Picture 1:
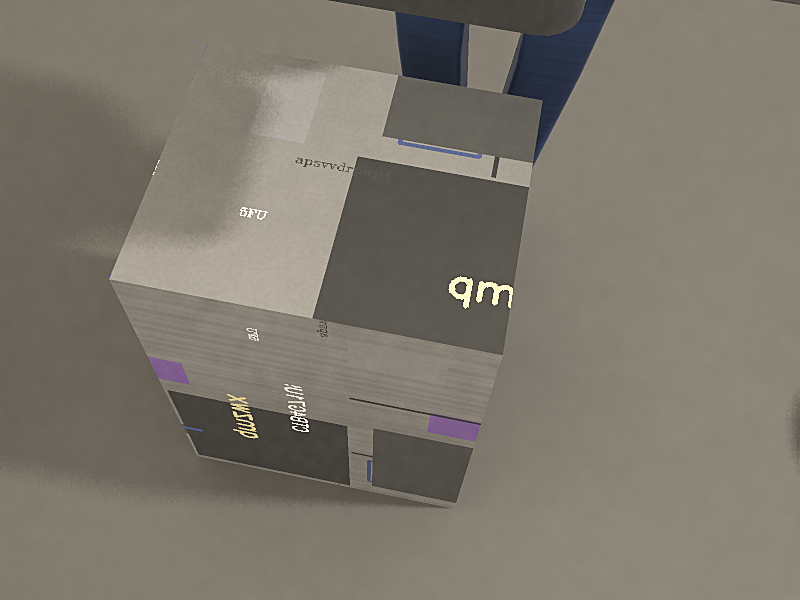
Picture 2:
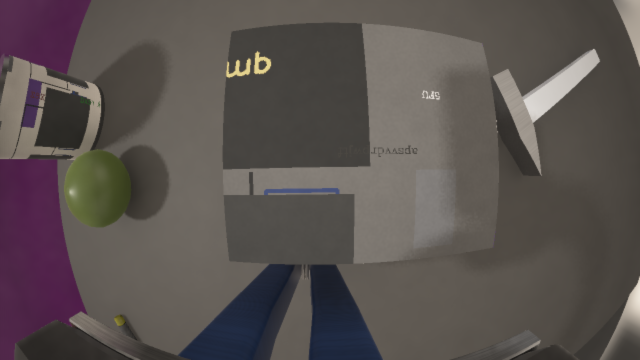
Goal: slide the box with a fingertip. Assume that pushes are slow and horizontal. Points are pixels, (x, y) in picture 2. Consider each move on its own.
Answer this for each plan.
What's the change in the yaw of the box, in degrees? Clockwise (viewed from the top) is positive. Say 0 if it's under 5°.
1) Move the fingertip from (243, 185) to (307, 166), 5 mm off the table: 0
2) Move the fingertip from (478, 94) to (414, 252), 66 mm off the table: 21
